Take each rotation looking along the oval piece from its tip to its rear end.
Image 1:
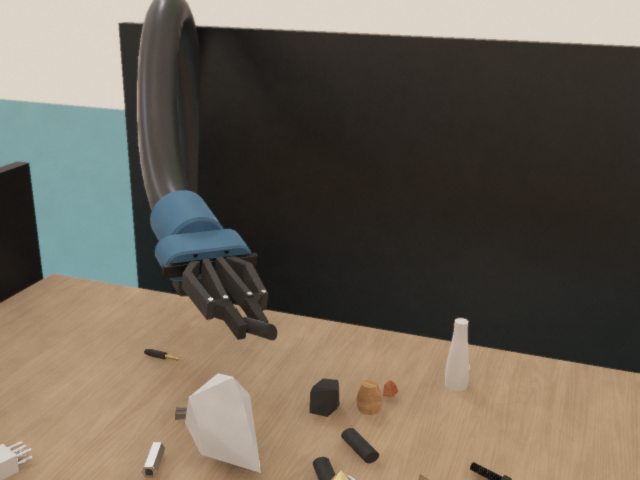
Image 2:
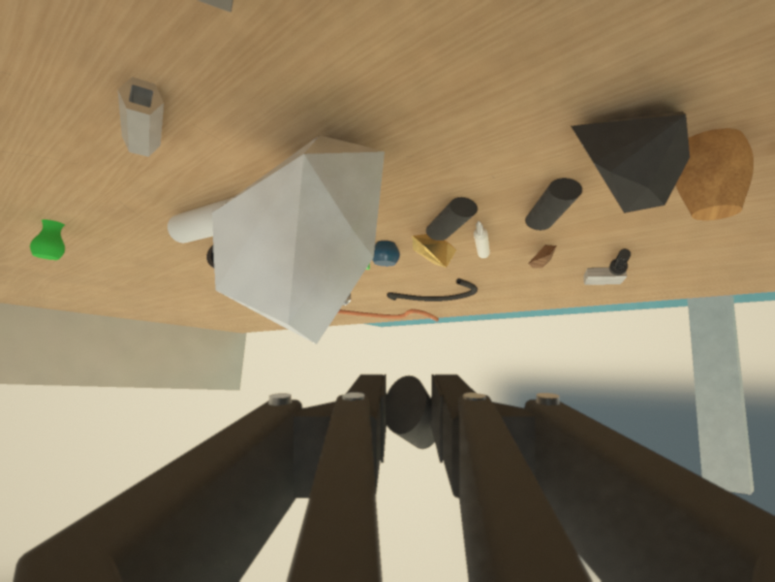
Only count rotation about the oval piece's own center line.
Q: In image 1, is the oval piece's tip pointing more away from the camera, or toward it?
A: Toward
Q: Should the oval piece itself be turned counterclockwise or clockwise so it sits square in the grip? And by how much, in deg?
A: Clockwise, 17°
